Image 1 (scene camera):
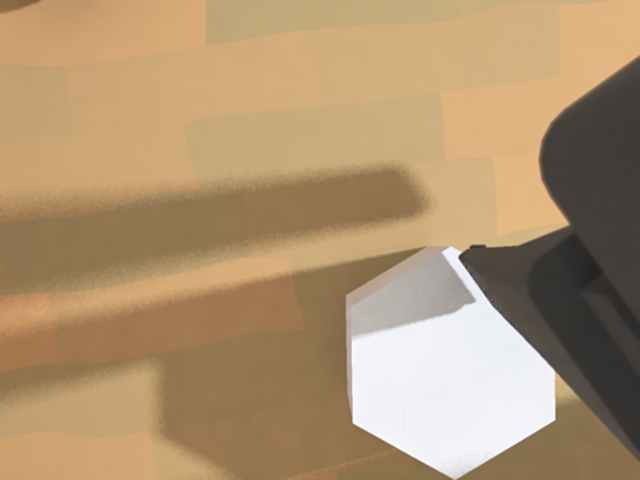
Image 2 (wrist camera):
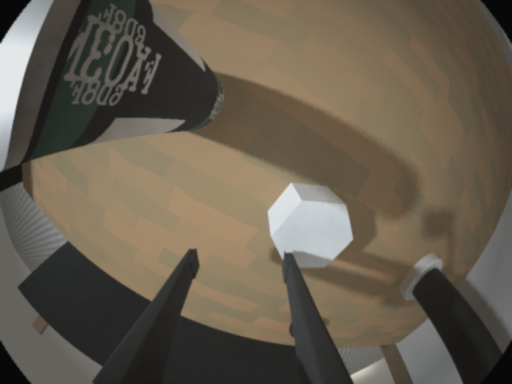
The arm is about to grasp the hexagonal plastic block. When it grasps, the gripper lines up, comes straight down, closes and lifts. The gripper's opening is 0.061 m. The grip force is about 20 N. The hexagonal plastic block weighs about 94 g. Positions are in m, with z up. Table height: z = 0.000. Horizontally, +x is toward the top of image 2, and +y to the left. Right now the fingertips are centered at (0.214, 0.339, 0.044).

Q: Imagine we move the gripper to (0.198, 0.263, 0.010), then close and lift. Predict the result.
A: A finger hits the hexagonal plastic block on the way in.

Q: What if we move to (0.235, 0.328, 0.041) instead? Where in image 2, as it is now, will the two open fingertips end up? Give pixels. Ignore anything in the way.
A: (209, 231) and (300, 233)
